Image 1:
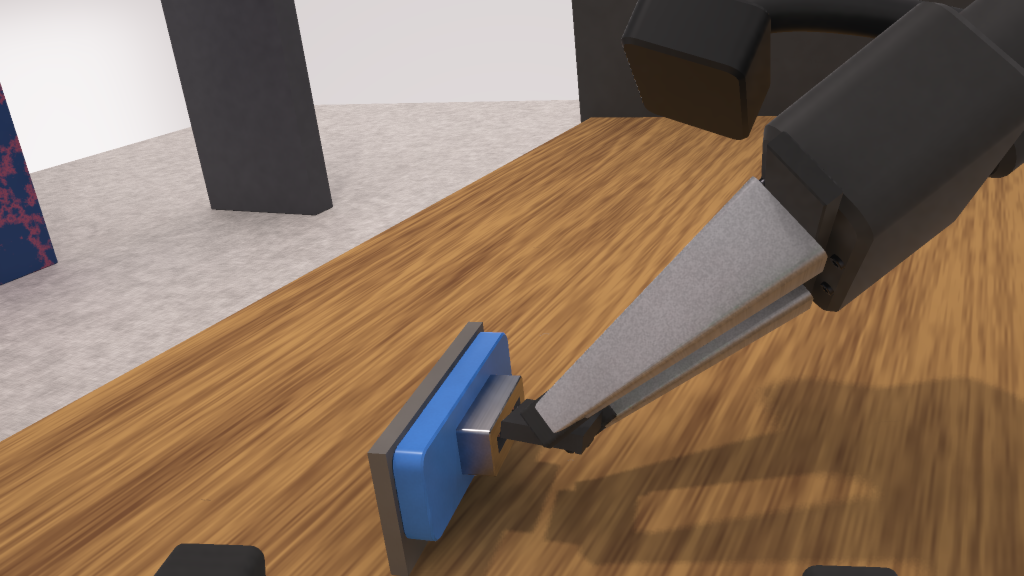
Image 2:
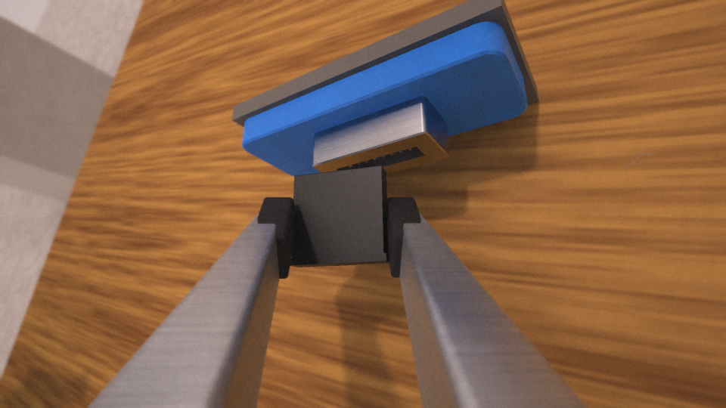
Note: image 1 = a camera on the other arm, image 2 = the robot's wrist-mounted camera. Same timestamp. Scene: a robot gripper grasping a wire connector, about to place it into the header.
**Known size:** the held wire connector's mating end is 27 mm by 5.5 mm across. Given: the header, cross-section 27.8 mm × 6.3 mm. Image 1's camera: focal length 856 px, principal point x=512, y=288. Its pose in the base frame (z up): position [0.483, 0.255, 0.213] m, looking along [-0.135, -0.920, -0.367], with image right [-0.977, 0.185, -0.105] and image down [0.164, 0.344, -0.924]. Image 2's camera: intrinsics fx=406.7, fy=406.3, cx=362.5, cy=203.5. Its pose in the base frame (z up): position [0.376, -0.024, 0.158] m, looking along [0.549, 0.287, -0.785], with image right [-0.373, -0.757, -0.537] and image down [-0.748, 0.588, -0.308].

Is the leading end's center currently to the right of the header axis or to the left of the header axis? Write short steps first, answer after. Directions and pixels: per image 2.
Leading end at x=339, y=173, header at x=379, y=162
Gap along the axis ≈ 4.7 mm
Pushed straight in, it lands at x=340, y=159
Its miss has a component of 38.9 px to the left
Scale that way ≈ 3.31 px/mm
Offset = 38.9 / 3.31 = 11.8 mm
=> left
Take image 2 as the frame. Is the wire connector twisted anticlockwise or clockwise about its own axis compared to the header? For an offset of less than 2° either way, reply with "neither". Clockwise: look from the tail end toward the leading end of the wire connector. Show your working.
Across its leading end, its midline runs from x=298, y=178 to x=383, y=168
Matched to the header, that would run from x=304, y=181 to x=379, y=164
So it's rolled about 14° clockwise
=> clockwise
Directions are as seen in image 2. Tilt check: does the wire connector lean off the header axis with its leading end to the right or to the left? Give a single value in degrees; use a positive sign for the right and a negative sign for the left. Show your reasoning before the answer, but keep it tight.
Leading end at x=339, y=173
20 mm back along its center line: x=339, y=240
If it were straight, that would be at x=337, y=238
The difference has a component of 1.7 px to the right
At about 3.57 px/mm, that's 1.7 / 3.57 = 0.5 mm
Its tail end leans asin(0.5 / 20) = 1° that way, so its leading end points to the left
=> -1
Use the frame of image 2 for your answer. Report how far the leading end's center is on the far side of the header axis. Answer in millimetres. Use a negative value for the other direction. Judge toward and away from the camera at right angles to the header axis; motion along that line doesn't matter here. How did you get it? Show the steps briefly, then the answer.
Image 2: leading end at x=339, y=173, header at x=379, y=162
Image 1: leading end at x=513, y=417, header at x=509, y=424
Let g be the gap along the axis, d the offset away from image 2's camera, and s the offset to the right in image 2
s ≈ -11.7 mm
In image 2 it looks 3.0 mm out along the axis: 0.89 g + 0.45 d + 0.02 s = 3.0
In image 1 it looks -2.3 mm across the axis (down is positive): 1.0 d + 0.02 s = -2.3
Solving: g = 4.7 mm, d = -2.1 mm
=> -2.1
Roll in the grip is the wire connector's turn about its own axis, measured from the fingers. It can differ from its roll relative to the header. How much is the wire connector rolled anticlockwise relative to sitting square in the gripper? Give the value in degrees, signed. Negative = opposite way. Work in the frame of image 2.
21
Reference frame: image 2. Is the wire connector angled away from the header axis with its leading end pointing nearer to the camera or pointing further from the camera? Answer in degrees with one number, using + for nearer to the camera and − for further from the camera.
7
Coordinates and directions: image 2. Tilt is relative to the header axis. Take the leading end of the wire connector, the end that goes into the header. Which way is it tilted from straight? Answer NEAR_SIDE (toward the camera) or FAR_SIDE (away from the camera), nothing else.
NEAR_SIDE
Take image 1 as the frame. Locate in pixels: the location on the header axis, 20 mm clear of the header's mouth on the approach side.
x=566, y=427
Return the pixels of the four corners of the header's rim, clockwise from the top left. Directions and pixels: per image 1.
x=519, y=396, x=521, y=411, x=498, y=454, x=496, y=437
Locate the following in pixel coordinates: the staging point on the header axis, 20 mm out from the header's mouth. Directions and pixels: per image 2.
x=379, y=225
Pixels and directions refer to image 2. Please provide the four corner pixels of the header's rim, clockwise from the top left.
x=335, y=169, x=416, y=146, x=425, y=155, x=347, y=176
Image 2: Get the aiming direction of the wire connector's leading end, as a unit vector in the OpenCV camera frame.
[-0.01, -0.97, 0.25]
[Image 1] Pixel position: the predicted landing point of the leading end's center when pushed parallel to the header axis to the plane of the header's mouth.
x=499, y=416
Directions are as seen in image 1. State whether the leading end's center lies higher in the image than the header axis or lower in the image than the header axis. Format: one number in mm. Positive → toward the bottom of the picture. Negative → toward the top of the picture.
-2.3
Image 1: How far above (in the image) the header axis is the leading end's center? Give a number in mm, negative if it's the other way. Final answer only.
2.3
